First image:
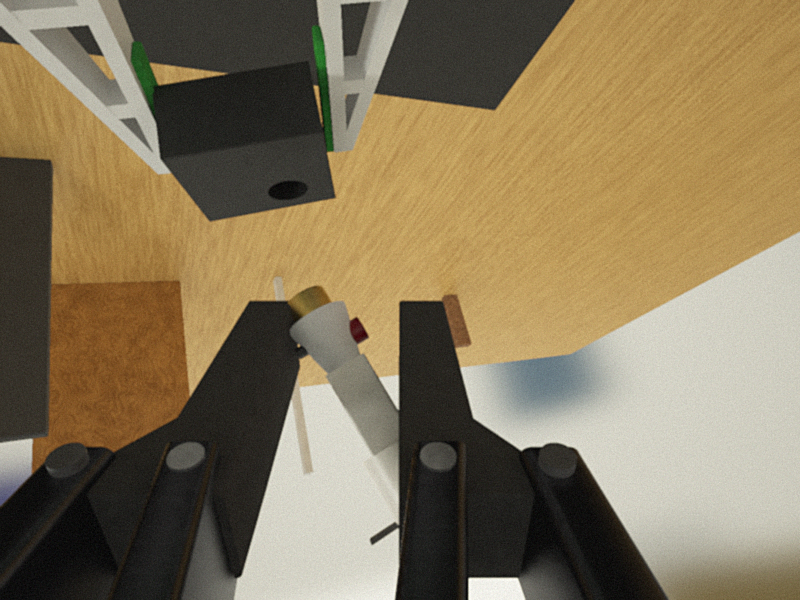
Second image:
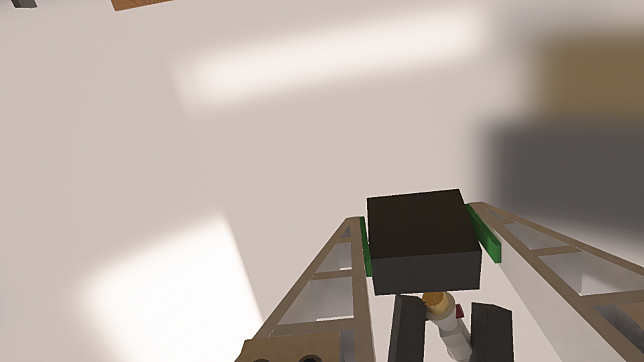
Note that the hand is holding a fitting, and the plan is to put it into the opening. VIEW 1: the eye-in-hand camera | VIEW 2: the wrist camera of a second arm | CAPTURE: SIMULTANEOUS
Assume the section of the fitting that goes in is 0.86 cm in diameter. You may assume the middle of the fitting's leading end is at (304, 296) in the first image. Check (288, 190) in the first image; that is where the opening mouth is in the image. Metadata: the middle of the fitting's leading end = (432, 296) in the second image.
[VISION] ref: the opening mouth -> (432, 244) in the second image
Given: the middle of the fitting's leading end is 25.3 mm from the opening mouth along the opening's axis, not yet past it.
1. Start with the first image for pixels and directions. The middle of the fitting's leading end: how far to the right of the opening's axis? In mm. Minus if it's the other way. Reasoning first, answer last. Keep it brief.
Leading end at (304, 296), opening at (288, 190)
Gap along the axis ≈ 25.3 mm
Pushed straight in, it lands at (284, 187)
Its miss has a component of 2.9 px to the left
Scale that way ≈ 4.61 px/mm
Offset = 2.9 / 4.61 = 0.6 mm
So: -0.6

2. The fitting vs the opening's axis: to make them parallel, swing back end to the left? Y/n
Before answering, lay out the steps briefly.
Leading end at (304, 296)
30 mm back along its center line: (379, 423)
If it were straight, that would be at (331, 443)
The difference has a component of 50.7 px to the right
At about 5.2 px/mm, that's 50.7 / 5.2 = 9.8 mm
Its back end leans asin(9.8 / 30) = 19° that way, so its leading end points to the left
So: yes
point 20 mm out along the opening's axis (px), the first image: (303, 274)
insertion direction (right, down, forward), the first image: [-0.22, -0.94, 0.25]
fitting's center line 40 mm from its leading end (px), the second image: (466, 353)
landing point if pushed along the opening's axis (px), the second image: (431, 247)

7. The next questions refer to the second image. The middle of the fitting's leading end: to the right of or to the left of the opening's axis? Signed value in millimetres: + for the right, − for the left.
-0.3

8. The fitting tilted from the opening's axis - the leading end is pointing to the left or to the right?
left
